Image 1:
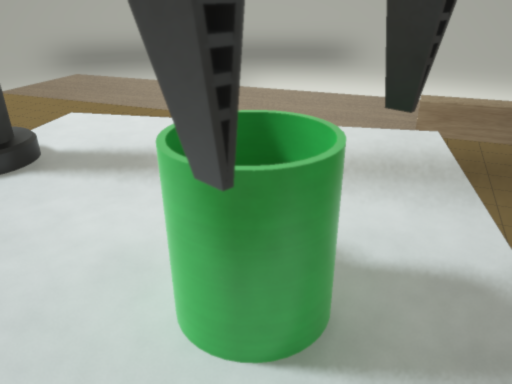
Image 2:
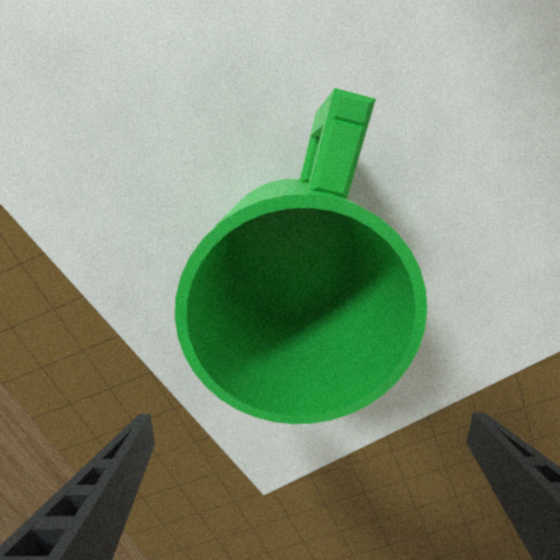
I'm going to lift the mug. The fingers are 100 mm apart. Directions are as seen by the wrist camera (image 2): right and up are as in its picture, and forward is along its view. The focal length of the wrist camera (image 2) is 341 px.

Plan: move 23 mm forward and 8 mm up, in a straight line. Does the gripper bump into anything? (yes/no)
no

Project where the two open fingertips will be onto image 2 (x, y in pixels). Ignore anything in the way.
[175, 381] and [435, 380]

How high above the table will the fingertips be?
66 mm
